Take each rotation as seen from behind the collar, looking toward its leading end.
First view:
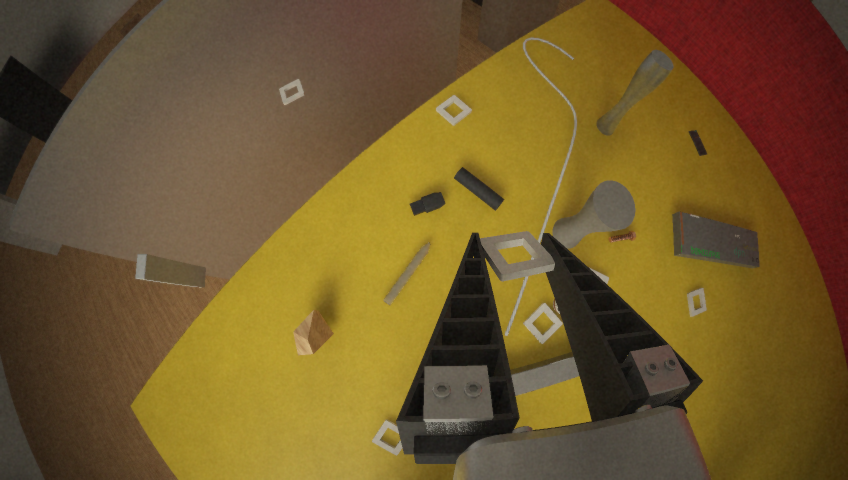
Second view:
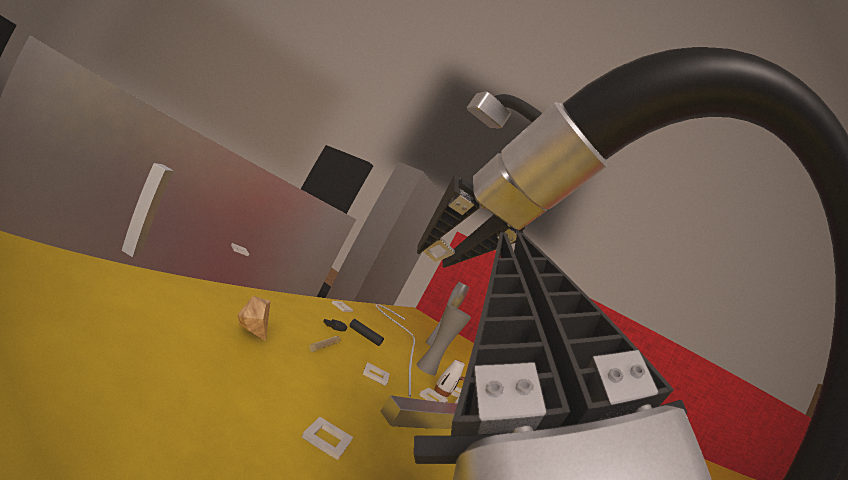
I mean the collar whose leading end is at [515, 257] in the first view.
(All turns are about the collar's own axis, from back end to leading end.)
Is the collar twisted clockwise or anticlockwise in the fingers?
Anticlockwise

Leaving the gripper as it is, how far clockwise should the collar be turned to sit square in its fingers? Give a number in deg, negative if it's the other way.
15
